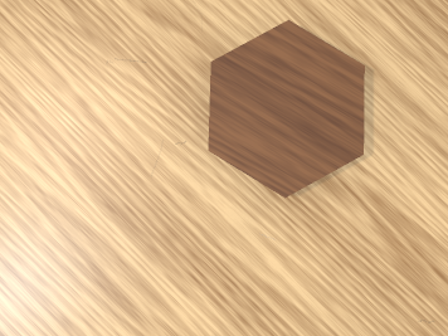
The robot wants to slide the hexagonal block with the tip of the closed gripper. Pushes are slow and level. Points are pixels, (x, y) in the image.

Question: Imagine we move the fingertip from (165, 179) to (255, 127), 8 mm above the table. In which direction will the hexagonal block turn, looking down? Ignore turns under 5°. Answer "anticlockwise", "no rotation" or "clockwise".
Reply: no rotation
